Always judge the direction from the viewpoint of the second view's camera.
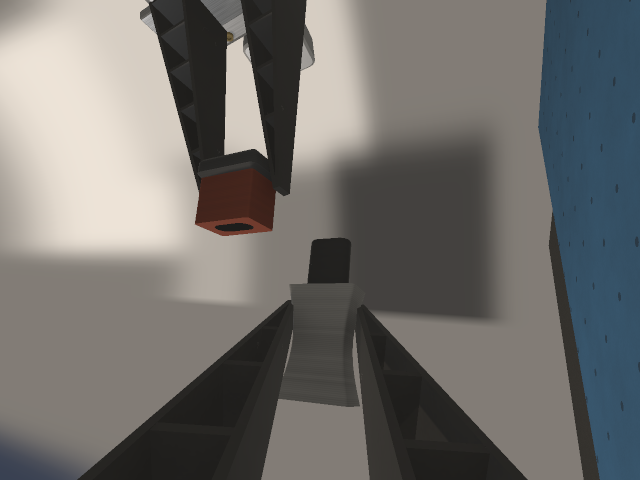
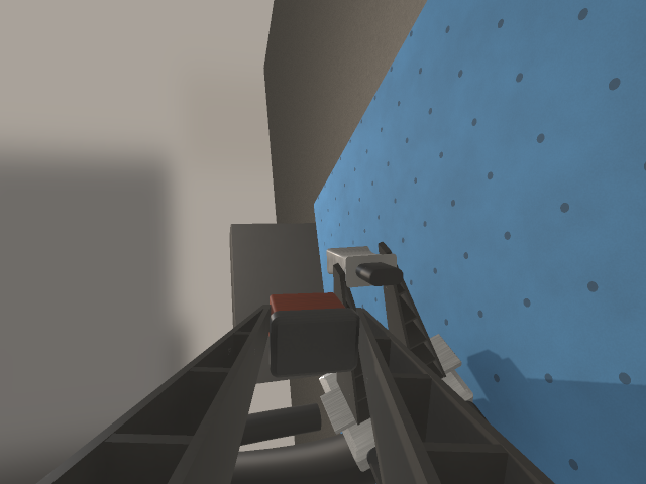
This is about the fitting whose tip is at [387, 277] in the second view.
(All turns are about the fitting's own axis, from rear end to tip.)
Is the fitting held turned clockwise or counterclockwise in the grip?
clockwise

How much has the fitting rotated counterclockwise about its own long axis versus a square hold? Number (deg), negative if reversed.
-21.9
